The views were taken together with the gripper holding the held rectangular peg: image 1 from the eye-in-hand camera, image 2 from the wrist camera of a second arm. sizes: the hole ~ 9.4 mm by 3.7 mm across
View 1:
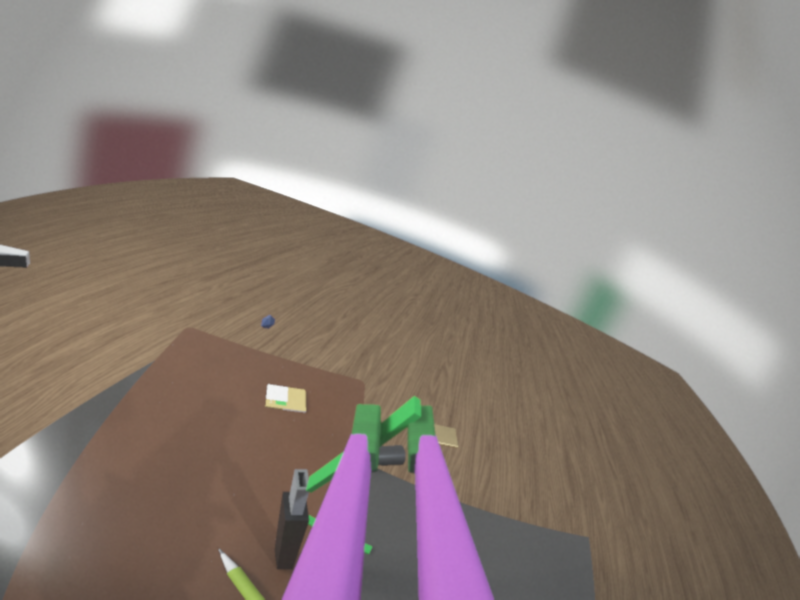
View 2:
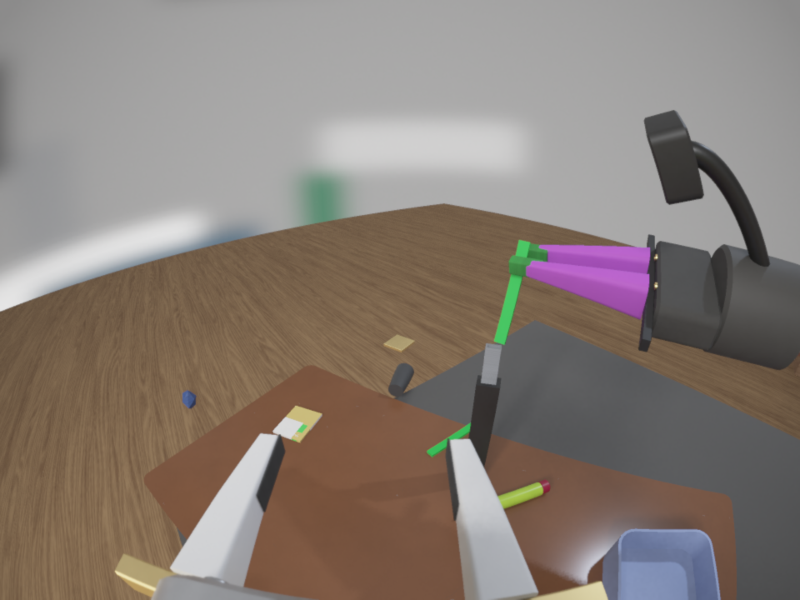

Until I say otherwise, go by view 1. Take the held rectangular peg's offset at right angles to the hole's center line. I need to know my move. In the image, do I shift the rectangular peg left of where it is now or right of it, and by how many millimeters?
Left of it, 5 mm

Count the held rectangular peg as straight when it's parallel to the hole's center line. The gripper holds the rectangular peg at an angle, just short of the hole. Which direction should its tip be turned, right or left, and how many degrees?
Right, 21 degrees

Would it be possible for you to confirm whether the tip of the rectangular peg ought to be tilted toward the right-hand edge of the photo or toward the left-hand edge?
It ought to be tilted toward the right-hand edge.

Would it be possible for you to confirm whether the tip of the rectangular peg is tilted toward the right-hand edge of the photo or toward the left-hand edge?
It is tilted toward the left-hand edge.

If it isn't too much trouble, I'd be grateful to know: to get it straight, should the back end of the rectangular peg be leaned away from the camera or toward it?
Away

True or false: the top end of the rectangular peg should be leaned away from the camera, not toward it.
True

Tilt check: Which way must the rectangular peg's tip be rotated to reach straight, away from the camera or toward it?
The tip must be rotated 2° toward the camera.

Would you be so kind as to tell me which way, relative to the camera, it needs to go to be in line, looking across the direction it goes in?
Away from the camera

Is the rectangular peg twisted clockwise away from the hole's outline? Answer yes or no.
Yes

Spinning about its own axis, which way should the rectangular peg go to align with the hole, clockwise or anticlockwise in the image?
It should go anticlockwise.

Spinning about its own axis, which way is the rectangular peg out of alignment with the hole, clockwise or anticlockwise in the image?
It's out clockwise.
